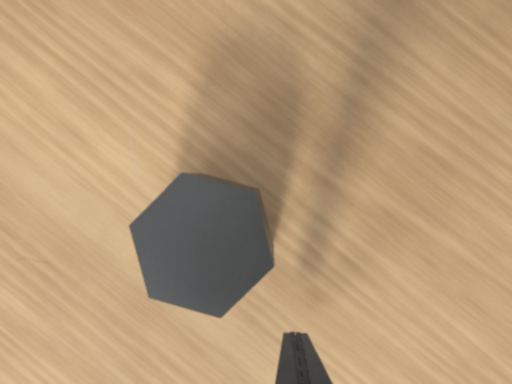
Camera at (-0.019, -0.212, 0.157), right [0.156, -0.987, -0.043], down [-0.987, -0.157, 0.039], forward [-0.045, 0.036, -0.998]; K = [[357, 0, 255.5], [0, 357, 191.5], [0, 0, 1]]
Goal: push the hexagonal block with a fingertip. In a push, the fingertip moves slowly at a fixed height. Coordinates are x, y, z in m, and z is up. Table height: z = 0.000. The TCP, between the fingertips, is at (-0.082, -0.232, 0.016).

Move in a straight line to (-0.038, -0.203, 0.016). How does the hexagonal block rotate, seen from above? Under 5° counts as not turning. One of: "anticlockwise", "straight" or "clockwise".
anticlockwise
